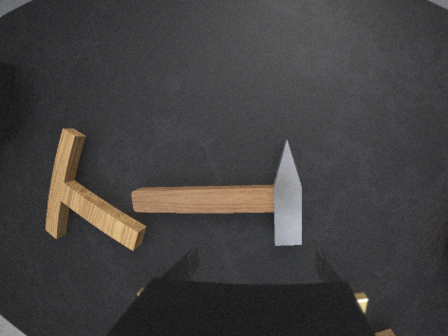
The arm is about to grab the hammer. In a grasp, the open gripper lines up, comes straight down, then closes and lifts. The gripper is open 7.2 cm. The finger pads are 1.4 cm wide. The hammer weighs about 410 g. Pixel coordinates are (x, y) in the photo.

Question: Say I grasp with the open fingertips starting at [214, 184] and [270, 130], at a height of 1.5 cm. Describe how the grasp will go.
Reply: A finger hits the hammer on the way in.
